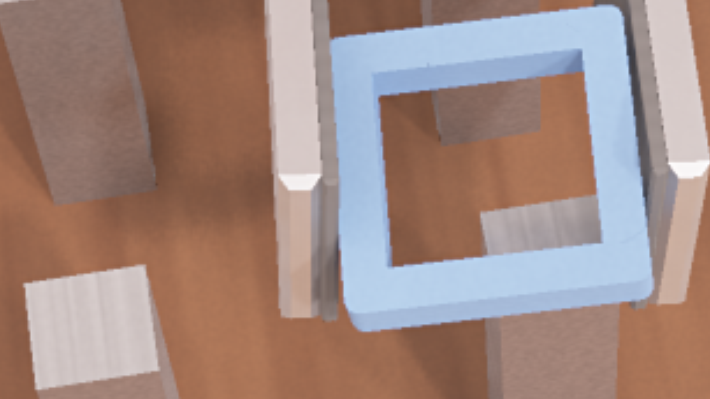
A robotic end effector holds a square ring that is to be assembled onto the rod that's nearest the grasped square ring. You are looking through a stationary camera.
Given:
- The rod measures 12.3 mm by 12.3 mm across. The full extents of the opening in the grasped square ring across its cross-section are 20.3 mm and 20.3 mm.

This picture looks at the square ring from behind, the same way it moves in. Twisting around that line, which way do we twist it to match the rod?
Counterclockwise.
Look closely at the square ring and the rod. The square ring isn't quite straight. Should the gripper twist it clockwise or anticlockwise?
anticlockwise
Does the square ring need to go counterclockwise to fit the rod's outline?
Yes
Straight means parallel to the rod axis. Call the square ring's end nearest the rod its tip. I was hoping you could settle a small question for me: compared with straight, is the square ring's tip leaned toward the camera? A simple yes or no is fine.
No
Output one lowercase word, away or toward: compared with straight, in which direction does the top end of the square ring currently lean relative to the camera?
toward
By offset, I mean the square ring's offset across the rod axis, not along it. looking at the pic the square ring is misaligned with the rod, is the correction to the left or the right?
to the right
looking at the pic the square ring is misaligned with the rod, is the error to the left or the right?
to the left
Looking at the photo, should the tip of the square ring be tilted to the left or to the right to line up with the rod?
To the left.
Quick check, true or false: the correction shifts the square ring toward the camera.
False
